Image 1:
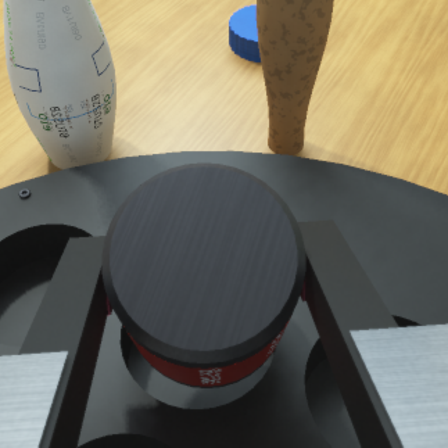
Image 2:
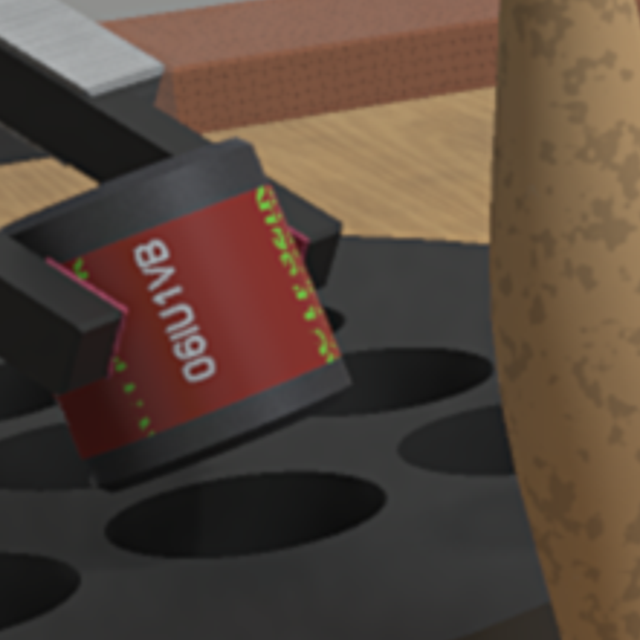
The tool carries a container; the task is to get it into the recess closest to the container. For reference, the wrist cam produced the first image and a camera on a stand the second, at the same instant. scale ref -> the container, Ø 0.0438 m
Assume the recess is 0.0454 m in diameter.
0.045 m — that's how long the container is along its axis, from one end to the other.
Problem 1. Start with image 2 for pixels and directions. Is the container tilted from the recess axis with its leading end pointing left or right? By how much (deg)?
right, 15°
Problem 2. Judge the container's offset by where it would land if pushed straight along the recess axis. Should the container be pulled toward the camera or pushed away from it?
pushed
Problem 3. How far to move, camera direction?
2.5 mm away from the camera.
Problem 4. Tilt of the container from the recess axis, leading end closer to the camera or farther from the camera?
closer
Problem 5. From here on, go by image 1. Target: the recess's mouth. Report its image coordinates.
(198, 329)
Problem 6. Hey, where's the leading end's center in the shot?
(206, 303)
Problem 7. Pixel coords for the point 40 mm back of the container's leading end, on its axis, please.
(203, 258)
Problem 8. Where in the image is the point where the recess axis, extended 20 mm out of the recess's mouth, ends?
(194, 289)
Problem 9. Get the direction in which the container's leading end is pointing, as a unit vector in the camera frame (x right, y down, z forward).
[0.02, 0.51, 0.86]
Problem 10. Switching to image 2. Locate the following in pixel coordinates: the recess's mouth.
(246, 513)
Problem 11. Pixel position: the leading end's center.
(228, 445)
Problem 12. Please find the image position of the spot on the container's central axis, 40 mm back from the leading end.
(131, 212)
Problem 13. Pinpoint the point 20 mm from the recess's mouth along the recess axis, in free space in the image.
(231, 394)
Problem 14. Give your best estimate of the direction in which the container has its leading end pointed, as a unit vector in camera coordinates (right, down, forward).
[0.36, 0.92, 0.11]
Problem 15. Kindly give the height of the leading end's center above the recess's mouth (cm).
1.24 cm
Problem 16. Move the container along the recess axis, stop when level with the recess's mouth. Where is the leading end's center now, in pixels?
(237, 519)
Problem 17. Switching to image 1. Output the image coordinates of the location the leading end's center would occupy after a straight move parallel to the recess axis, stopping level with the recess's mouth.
(208, 327)
